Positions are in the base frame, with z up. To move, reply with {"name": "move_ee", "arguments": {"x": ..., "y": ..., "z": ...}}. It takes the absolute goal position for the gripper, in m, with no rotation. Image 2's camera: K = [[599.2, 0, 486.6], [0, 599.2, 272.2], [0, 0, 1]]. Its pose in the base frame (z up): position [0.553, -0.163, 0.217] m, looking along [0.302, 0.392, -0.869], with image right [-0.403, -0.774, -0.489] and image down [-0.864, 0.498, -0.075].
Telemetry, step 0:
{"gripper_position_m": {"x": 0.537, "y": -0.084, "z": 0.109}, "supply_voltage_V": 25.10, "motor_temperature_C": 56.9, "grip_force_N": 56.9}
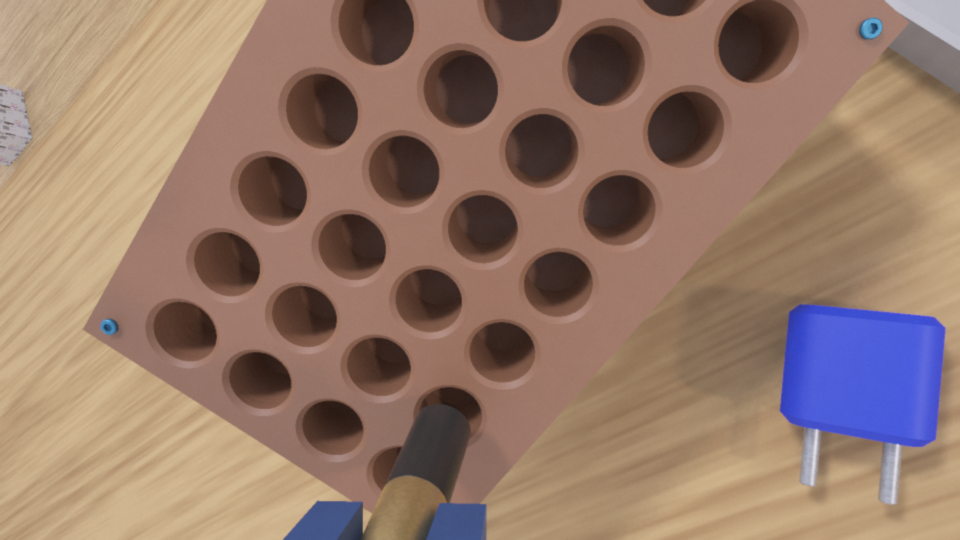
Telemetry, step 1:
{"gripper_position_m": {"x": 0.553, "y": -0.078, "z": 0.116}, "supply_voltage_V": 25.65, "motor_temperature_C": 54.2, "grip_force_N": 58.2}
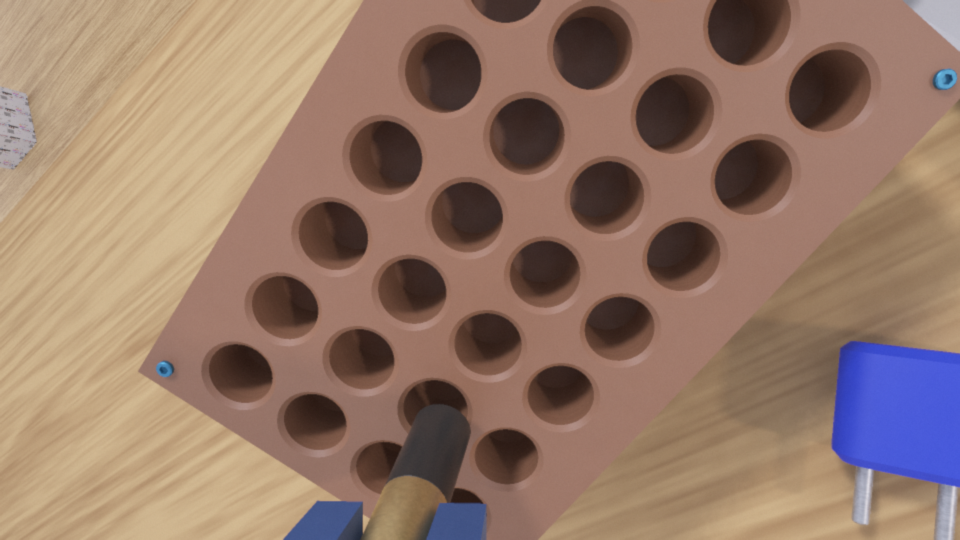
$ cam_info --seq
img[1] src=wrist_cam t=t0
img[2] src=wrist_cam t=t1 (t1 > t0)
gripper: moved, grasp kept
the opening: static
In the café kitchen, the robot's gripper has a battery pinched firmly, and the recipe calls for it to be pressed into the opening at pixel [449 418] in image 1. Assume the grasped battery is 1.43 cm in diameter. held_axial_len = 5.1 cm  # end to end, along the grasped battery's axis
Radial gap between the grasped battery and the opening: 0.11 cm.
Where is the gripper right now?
{"x": 0.553, "y": -0.078, "z": 0.116}
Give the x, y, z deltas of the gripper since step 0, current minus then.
{"x": 0.016, "y": 0.006, "z": 0.007}
